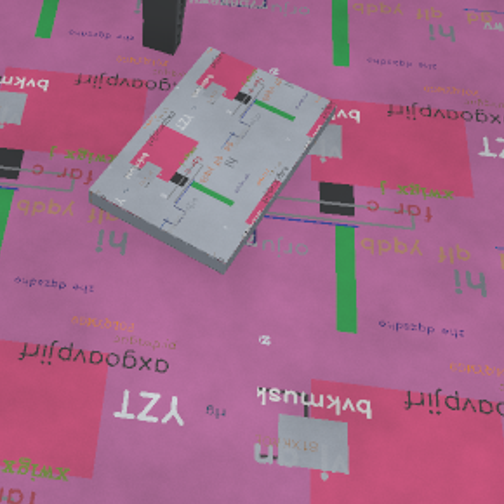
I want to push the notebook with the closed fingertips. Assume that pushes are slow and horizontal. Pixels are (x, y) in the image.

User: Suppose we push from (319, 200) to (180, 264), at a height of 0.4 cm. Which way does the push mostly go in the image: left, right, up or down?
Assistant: left

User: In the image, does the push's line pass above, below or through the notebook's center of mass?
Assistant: Below it

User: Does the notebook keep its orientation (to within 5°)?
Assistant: No.
